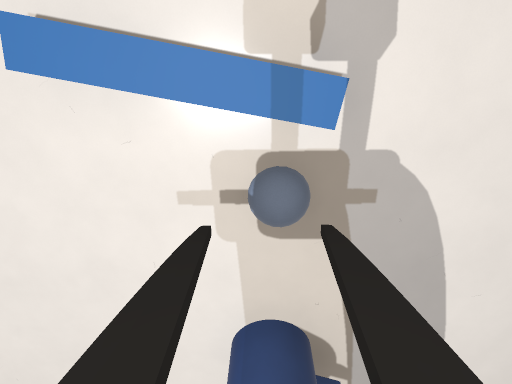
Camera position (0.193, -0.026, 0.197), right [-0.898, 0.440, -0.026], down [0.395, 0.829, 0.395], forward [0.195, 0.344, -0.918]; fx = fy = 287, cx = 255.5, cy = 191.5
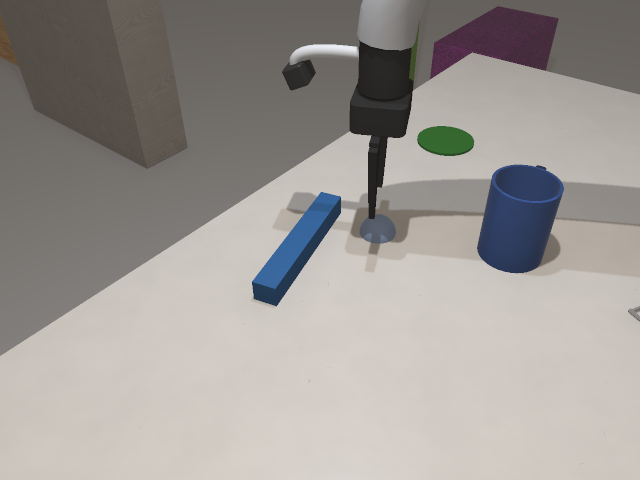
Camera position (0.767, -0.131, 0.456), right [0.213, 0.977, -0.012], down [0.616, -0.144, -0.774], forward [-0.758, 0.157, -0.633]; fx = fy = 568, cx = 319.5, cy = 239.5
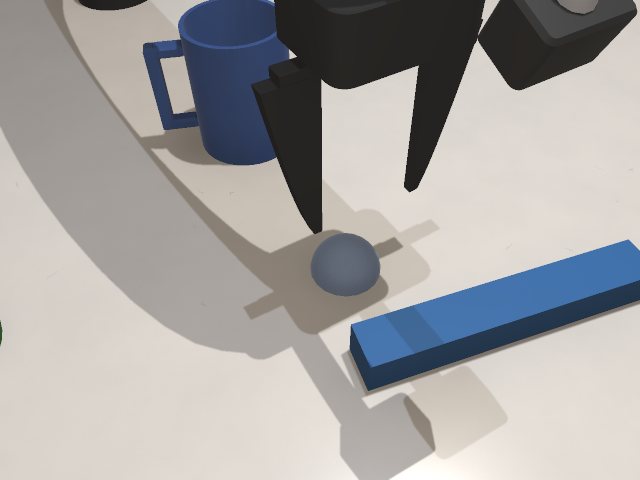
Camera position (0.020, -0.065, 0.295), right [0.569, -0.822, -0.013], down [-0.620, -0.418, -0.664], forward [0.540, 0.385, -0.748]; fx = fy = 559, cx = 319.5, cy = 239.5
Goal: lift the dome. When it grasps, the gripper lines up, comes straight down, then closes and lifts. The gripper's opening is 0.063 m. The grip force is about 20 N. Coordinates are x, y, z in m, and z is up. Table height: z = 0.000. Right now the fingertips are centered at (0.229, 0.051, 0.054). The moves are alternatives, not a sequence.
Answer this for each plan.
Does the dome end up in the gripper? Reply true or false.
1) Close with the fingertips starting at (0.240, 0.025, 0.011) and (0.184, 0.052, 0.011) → false
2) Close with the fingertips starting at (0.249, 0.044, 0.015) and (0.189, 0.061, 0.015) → false
